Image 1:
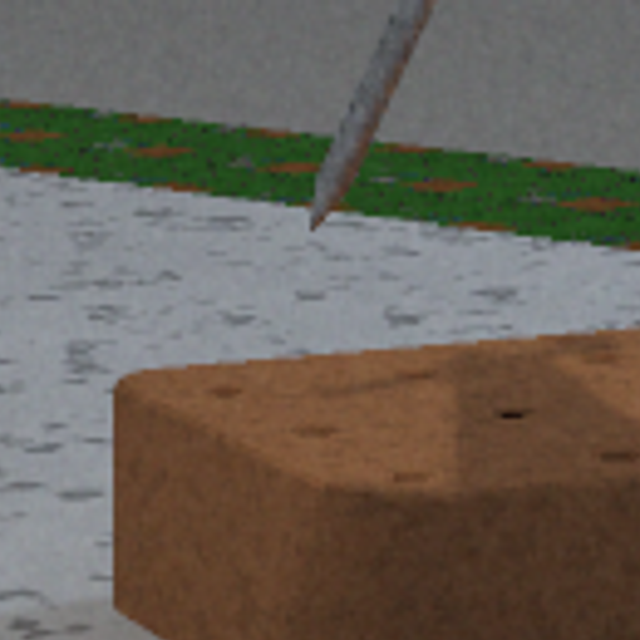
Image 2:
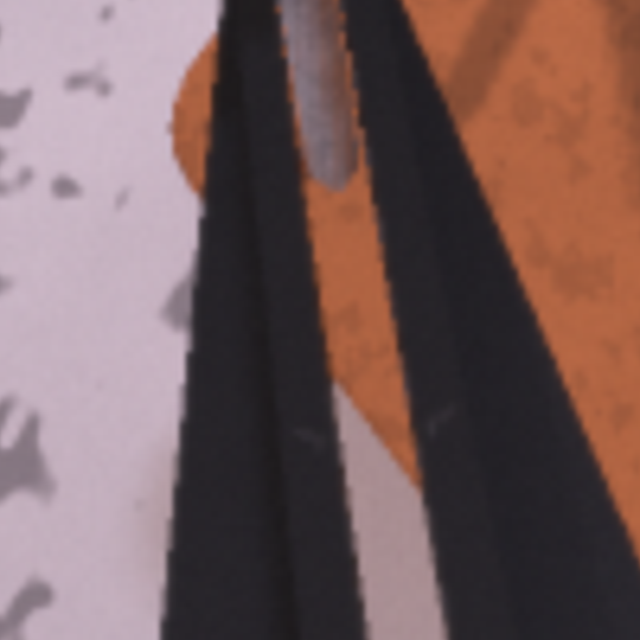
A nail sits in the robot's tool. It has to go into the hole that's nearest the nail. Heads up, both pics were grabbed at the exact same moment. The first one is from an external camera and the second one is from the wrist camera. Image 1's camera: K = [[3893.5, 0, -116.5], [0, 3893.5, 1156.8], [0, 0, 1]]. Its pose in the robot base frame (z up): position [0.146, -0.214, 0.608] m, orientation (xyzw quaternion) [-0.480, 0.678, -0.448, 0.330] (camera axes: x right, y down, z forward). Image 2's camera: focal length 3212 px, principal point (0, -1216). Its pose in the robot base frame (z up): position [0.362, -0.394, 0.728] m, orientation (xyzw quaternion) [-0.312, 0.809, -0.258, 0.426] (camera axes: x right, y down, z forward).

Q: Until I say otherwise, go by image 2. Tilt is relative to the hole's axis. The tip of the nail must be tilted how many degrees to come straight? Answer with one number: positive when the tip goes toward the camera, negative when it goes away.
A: +22°

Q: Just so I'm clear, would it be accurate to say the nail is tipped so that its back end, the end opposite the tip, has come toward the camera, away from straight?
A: Yes

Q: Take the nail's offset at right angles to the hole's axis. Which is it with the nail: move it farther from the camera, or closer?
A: Move it closer to the camera, 3.2 mm.

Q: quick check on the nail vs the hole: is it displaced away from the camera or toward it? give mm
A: away from the camera, 3.2 mm
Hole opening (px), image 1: (313, 430)
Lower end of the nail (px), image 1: (311, 230)
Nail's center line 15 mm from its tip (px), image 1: (373, 95)
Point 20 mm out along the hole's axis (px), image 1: (318, 229)
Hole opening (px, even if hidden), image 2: (489, 359)
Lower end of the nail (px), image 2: (337, 189)
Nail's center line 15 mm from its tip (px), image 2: (323, 98)
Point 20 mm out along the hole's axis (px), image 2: (351, 225)
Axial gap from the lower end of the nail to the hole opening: 19.3 mm
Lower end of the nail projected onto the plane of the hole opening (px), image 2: (470, 318)
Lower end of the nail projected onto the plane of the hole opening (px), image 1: (306, 423)

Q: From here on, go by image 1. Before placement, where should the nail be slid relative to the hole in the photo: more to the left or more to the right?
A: It should be slid more to the right.

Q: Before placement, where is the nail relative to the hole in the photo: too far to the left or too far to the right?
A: It's too far to the left.
